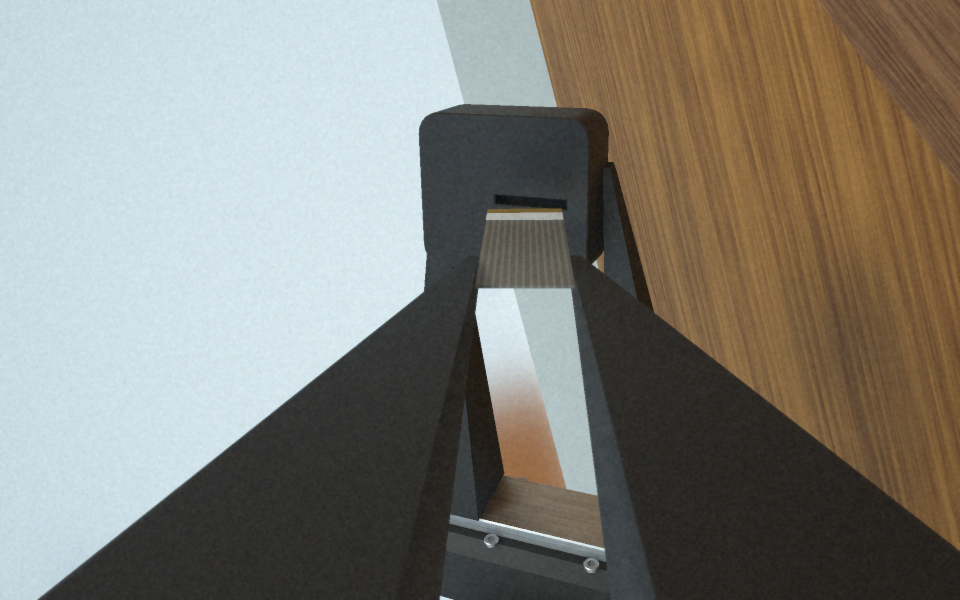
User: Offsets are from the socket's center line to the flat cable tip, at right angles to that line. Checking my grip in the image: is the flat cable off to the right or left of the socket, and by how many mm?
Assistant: Right, 2.1 mm
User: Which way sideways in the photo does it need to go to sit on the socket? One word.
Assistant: left
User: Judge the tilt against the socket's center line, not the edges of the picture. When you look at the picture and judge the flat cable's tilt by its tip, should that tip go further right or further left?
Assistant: The tip should go further right.
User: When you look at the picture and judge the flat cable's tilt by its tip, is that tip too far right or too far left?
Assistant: The tip is too far left.
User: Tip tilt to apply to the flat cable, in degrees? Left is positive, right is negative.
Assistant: -21°
